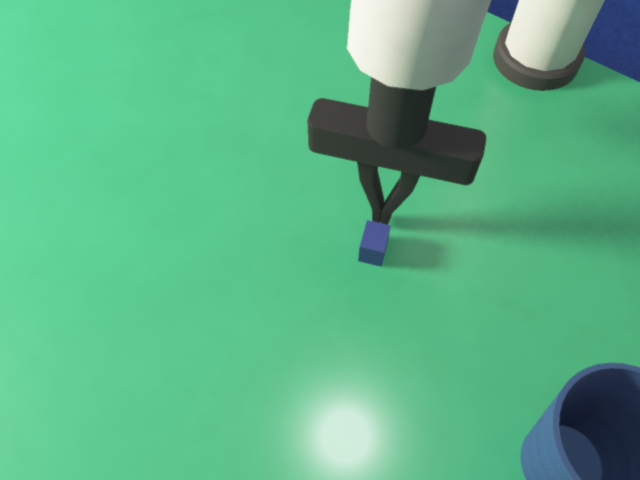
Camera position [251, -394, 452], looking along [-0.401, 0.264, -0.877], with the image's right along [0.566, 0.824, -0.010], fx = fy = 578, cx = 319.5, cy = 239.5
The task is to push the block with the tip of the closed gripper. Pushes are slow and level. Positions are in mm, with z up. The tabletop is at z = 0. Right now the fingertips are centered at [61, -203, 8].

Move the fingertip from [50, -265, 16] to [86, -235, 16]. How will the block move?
It slides, and turns counterclockwise by about 40° (seen from above).
